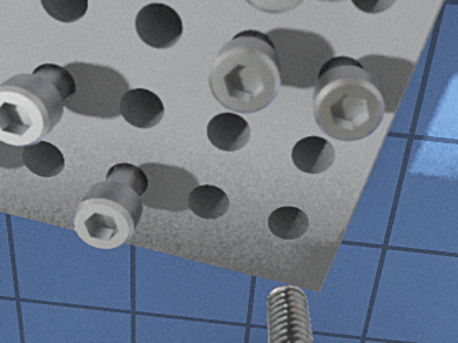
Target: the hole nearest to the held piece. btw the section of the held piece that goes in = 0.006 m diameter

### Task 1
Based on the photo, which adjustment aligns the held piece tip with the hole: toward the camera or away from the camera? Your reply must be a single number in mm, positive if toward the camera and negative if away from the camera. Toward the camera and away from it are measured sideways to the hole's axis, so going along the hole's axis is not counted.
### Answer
+1
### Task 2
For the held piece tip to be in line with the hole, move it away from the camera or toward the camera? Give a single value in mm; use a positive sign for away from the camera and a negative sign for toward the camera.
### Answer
-1
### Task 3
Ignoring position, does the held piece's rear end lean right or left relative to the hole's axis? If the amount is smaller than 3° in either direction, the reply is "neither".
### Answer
Right
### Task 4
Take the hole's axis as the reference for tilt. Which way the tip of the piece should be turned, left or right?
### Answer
It should be turned to the right.
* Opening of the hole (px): (288, 223)
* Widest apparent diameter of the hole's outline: 41 px
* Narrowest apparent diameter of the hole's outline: 33 px
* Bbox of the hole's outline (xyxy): [267, 206, 308, 239]
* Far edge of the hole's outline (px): (287, 239)
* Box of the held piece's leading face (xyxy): [267, 283, 306, 314]
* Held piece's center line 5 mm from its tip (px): (289, 329)
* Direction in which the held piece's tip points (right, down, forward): [-0.05, -0.36, 0.93]
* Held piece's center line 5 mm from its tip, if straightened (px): (286, 329)
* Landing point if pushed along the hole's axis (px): (288, 227)
